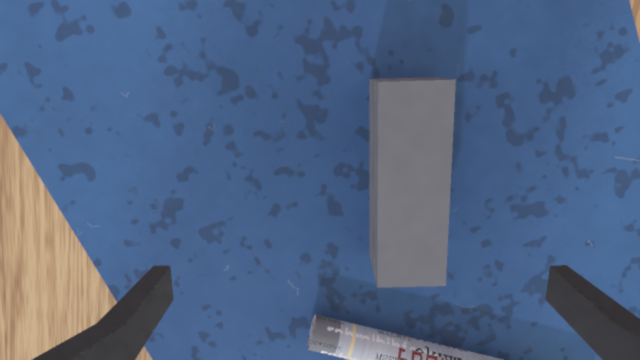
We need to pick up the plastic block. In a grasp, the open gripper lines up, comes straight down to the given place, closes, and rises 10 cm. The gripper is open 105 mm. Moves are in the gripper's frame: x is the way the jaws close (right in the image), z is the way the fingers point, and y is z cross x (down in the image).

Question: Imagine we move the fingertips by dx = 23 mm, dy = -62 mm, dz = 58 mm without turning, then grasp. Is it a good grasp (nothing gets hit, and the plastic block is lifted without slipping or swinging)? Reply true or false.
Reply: false

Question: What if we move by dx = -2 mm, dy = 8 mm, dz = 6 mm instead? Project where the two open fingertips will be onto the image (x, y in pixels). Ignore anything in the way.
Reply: [174, 298] and [526, 298]

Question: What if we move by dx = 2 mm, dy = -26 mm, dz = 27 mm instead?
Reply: [197, 170] and [522, 170]

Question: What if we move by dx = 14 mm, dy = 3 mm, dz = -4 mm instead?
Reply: [217, 299] and [603, 299]

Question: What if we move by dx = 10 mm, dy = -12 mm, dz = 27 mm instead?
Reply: [224, 210] and [540, 210]

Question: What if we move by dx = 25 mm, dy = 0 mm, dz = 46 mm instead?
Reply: [277, 225] and [554, 225]

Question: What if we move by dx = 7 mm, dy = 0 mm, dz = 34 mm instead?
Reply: [224, 236] and [520, 236]
